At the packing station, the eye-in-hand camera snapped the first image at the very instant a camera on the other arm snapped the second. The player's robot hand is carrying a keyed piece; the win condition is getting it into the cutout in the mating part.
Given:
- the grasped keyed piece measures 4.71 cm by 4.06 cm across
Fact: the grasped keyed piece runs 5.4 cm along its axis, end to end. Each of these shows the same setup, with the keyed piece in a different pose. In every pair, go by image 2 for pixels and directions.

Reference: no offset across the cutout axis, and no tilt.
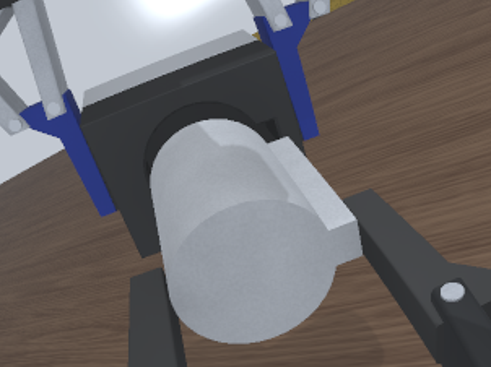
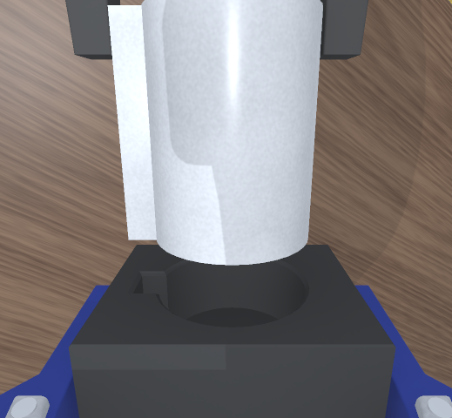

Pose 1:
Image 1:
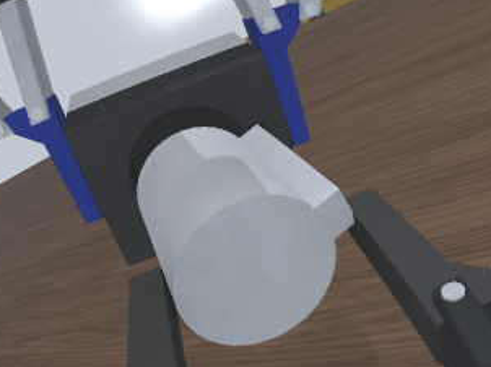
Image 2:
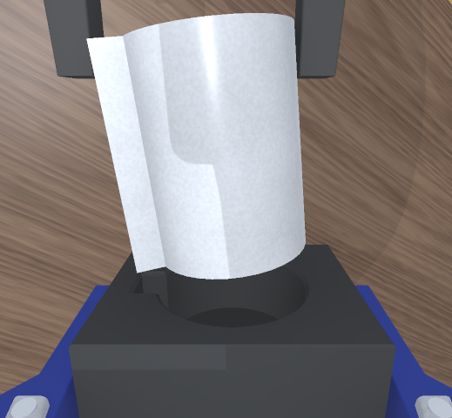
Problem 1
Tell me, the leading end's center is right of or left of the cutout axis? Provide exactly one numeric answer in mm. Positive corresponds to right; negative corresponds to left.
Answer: 0

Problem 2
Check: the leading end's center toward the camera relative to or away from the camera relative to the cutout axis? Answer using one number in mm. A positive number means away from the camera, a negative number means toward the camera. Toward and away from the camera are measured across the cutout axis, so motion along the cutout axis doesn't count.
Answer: +3

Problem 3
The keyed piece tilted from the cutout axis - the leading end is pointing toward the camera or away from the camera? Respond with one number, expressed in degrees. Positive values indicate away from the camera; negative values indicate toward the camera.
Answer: +1
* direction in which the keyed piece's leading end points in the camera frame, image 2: [0.11, 0.94, 0.31]

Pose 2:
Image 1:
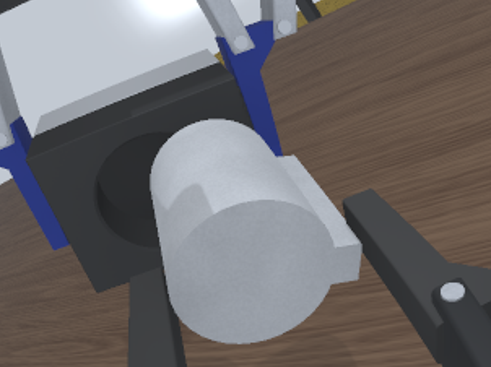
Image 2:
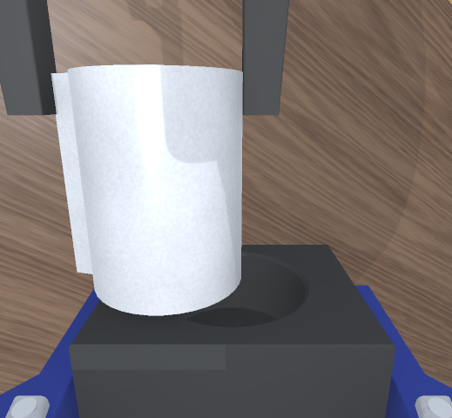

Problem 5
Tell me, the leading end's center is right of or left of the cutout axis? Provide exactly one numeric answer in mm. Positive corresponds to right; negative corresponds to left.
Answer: -18

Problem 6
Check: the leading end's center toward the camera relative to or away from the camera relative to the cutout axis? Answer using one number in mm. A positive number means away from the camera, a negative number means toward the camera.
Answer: +2

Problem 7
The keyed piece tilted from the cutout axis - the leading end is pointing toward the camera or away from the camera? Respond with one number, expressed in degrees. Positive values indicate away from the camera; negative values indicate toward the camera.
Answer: 0
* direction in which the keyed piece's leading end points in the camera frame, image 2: [0.00, 0.96, 0.29]
